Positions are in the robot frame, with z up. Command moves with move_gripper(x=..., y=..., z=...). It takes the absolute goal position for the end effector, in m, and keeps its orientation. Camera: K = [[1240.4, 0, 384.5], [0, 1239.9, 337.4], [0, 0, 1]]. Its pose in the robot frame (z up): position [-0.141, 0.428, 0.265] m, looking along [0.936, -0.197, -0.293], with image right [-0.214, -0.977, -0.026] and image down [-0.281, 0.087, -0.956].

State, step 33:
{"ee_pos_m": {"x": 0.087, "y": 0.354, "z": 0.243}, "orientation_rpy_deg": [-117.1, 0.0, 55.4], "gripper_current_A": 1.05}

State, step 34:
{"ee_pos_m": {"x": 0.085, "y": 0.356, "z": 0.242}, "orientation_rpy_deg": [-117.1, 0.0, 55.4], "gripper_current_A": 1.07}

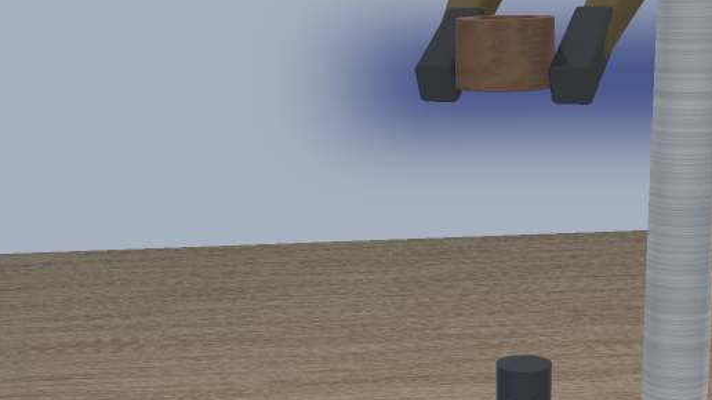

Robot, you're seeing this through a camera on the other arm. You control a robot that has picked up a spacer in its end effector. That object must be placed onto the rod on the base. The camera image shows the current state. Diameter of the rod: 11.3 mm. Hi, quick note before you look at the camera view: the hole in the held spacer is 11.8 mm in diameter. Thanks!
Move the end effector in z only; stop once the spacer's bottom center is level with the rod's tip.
move_gripper(x=0.085, y=0.356, z=0.186)
